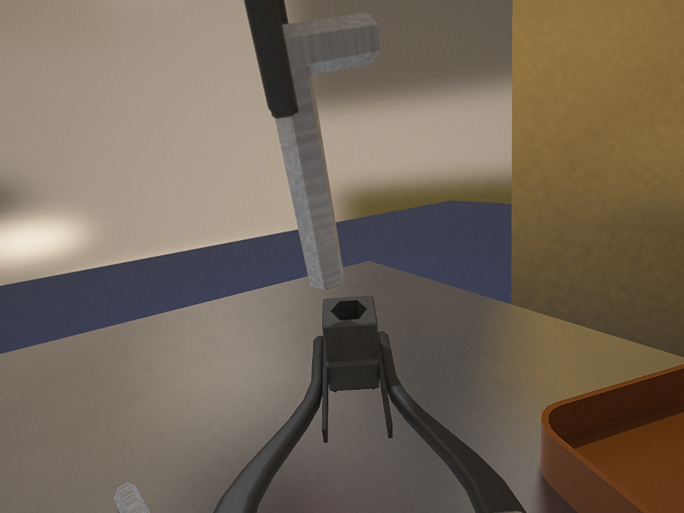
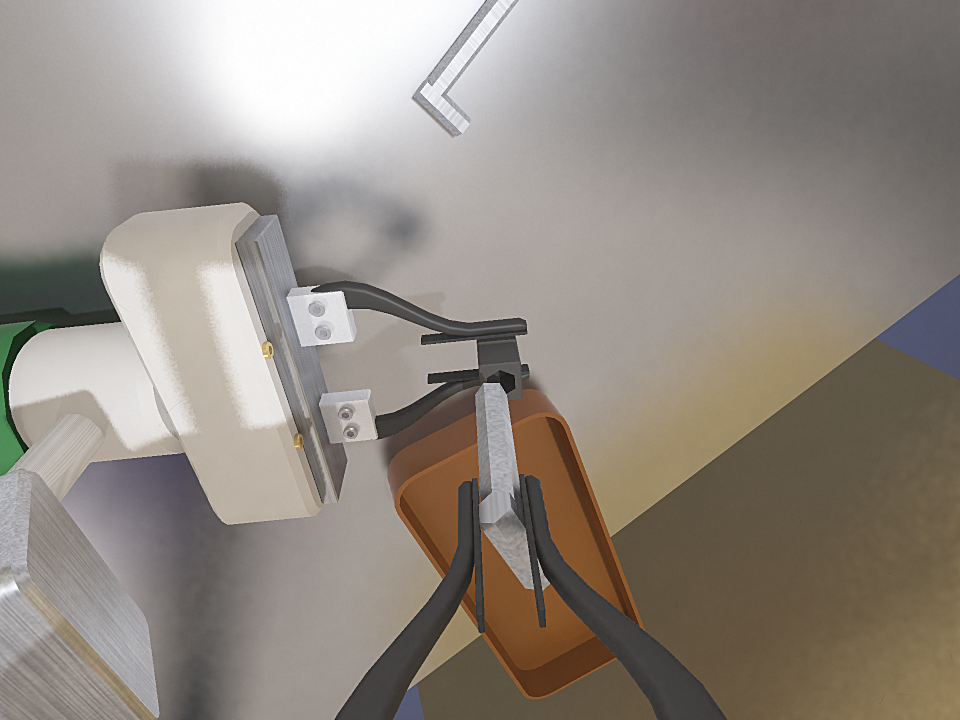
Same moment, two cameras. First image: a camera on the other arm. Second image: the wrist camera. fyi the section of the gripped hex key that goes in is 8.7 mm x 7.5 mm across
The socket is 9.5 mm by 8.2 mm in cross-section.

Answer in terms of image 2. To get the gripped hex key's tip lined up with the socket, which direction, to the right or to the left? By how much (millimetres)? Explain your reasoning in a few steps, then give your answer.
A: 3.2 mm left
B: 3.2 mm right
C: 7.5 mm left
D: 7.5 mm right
Tip at [490, 394], socket at [501, 383]
Gap along the axis ≈ 11.2 mm
Pushed straight in, it lands at [488, 371]
Its miss has a component of 11.0 px to the left
Scale that way ≈ 3.4 px/mm
Offset = 11.0 / 3.4 = 3.2 mm
=> B

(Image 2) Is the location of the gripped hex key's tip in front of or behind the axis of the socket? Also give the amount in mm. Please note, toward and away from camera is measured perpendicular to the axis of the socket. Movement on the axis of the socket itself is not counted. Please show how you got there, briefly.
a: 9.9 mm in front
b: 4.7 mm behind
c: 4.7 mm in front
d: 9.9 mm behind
Image 2: tip at [490, 394], socket at [501, 383]
Image 1: tip at [327, 281], socket at [348, 309]
Let g be the gap along the axis, d the offset away from image 2's camera, and s the offset to the right in image 2
s ≈ -3.2 mm
In image 2 it looks 2.5 mm out along the axis: 0.57 g + 0.82 d + 0.01 s = 2.5
In image 1 it looks 7.0 mm out along the axis: 0.8 g + 0.01 d + 0.59 s = 7.0
Solving: g = 11.2 mm, d = -4.7 mm
=> c

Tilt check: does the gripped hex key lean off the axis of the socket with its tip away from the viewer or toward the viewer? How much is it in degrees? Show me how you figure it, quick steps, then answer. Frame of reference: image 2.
Tip at [490, 394]
50 mm back along its center line: [503, 526]
If it were straight, that would be at [505, 539]
The difference has a component of 12.2 px toward the viewer
At about 3.44 px/mm, that's 12.2 / 3.44 = 3.5 mm
Its rear end leans asin(3.5 / 50) = 4° that way, so its tip points away from the viewer
=> Away, 4°

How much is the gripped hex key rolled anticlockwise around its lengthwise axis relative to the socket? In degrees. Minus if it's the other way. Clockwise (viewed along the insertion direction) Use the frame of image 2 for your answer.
+23
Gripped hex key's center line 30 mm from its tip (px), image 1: [304, 156]
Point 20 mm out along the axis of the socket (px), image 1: [343, 240]
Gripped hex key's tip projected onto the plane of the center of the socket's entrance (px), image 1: [331, 319]
